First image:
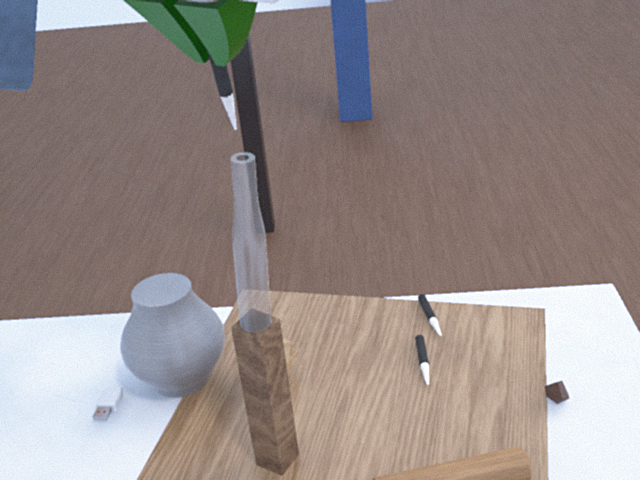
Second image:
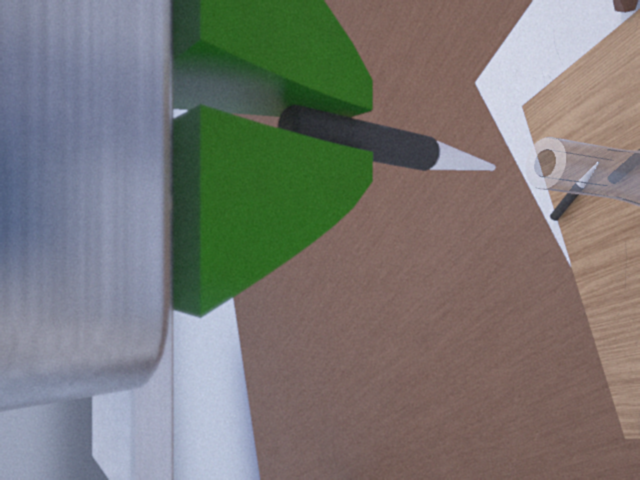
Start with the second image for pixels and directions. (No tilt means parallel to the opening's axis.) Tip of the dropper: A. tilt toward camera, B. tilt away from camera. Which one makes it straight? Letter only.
A
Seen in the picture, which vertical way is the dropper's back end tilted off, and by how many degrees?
Up, 3°
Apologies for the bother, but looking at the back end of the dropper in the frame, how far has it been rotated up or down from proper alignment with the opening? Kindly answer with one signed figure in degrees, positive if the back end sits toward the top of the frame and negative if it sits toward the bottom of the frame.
+3°
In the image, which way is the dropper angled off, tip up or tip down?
Tip down
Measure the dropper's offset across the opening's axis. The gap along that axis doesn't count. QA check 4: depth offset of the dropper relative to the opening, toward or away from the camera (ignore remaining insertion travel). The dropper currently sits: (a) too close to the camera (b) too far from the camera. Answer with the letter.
a
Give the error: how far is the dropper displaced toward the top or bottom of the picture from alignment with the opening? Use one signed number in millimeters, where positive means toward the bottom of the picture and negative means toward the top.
+3 mm
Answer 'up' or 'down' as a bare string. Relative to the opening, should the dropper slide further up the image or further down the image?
up
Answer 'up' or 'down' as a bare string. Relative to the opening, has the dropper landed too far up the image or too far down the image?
down
